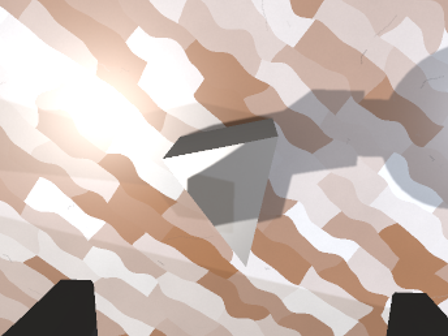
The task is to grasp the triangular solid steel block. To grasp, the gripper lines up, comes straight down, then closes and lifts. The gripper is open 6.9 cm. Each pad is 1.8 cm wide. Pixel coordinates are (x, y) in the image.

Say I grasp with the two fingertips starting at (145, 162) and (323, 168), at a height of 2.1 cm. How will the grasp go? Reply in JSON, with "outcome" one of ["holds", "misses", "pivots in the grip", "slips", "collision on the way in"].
{"outcome": "holds"}
